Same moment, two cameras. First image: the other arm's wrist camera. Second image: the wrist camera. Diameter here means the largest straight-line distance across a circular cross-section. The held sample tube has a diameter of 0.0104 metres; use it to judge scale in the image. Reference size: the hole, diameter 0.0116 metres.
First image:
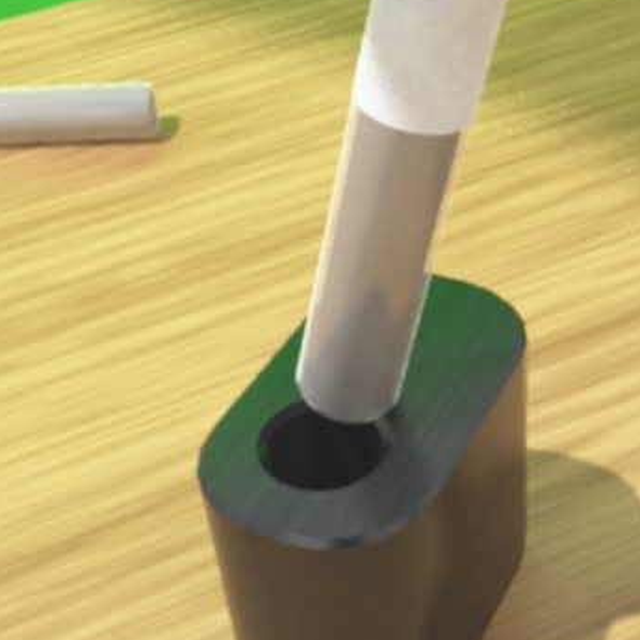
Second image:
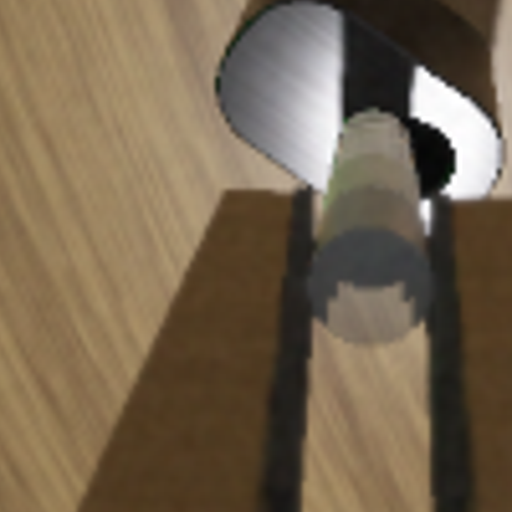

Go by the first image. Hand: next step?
Swing the held sample tube's back end 15° left, pivoting on its tip. Move the held sample tube 3 mm left and 5 mm towards the camera. Then slide it straight in.
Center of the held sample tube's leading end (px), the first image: (346, 390)
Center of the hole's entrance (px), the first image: (324, 441)
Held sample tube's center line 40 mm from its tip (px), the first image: (432, 25)
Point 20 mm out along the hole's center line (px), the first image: (302, 279)
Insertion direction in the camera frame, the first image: [0.09, 0.78, 0.62]
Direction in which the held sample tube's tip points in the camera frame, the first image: [-0.17, 0.77, 0.62]
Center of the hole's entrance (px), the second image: (408, 161)
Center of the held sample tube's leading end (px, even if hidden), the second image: (373, 147)
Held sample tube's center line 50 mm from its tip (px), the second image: (371, 239)
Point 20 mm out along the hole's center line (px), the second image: (406, 231)
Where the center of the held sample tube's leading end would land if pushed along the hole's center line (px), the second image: (374, 141)
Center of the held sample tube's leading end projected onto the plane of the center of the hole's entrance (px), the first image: (348, 404)
